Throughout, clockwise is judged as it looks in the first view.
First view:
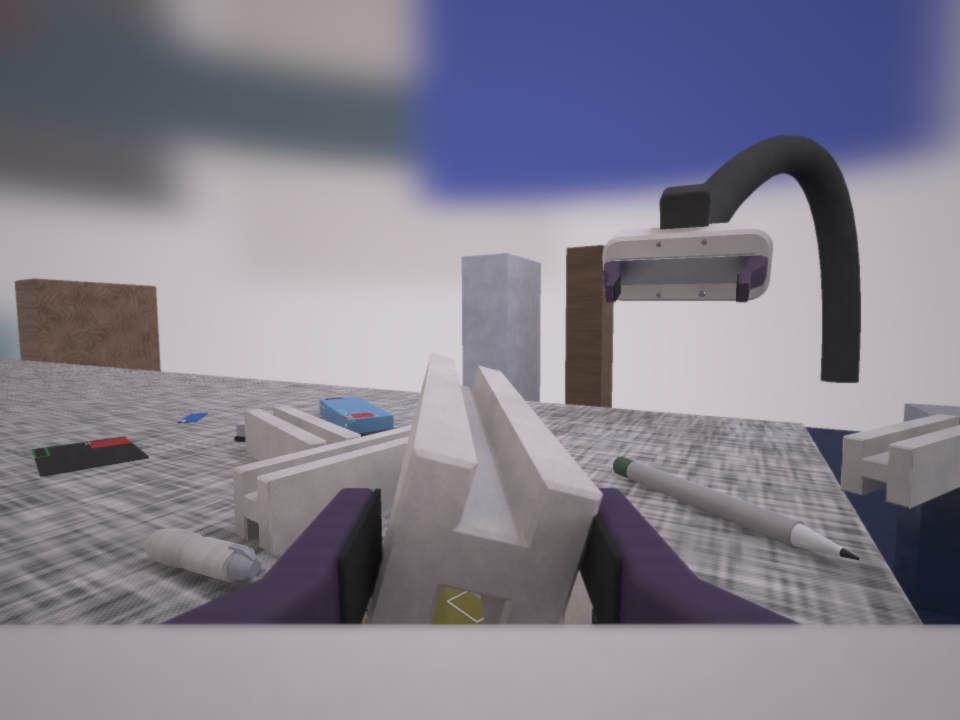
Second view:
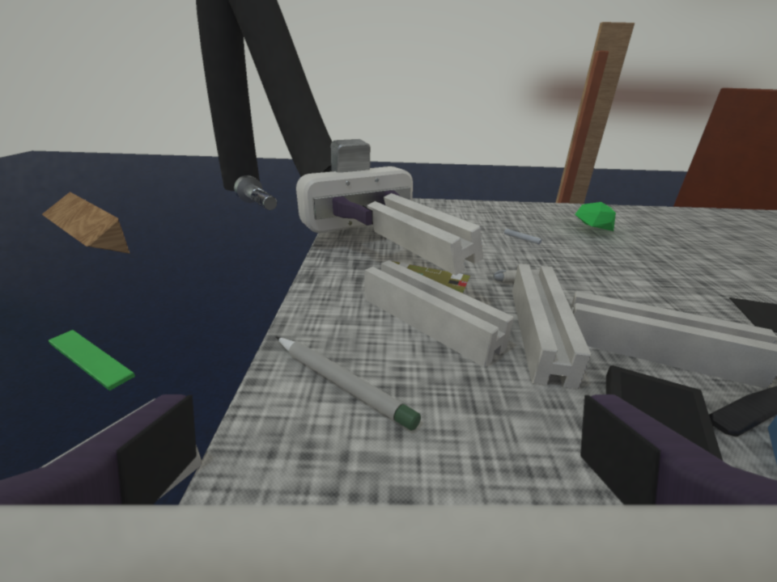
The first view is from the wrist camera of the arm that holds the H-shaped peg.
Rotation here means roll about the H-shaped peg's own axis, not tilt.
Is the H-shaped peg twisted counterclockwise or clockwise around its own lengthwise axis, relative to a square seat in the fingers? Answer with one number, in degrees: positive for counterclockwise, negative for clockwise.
-16
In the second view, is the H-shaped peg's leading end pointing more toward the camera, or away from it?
toward
